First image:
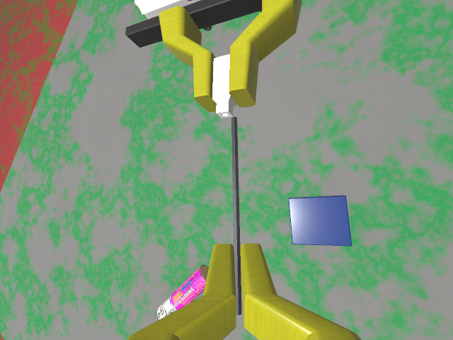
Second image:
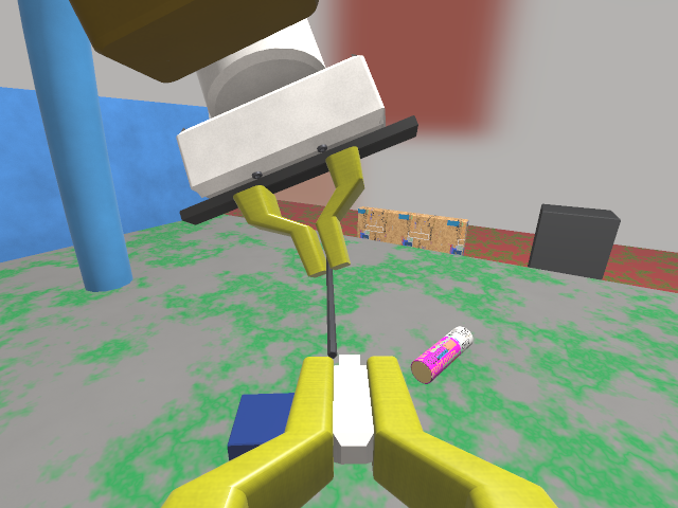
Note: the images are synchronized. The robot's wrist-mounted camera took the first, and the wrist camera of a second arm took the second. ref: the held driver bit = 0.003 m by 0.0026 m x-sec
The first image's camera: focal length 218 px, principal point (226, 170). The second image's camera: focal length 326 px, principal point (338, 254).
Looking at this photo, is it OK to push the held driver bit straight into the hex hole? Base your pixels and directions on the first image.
No. Tilt the held driver bit's tail end 2 degrees left, pivoting on its leading end. Twist it 21 degrees counterclockwise, as seen from its tail end. Move the held driver bit 4.5 mm left and 2.6 mm to the far side. Then push it straight in.
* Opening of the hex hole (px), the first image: (224, 114)
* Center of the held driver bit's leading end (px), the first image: (234, 117)
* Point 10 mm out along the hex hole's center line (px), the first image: (224, 135)
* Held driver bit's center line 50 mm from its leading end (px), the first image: (236, 230)
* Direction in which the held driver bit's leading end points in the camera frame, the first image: [-0.01, -0.99, 0.16]
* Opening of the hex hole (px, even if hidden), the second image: (349, 363)
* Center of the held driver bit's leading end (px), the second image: (332, 355)
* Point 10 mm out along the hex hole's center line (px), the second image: (348, 341)
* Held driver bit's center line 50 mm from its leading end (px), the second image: (329, 280)
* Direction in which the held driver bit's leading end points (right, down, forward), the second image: [0.04, 0.39, -0.92]
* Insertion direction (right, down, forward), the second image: [0.00, 0.39, -0.92]
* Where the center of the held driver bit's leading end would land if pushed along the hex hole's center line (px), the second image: (332, 361)
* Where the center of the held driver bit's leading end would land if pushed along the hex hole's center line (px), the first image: (234, 112)
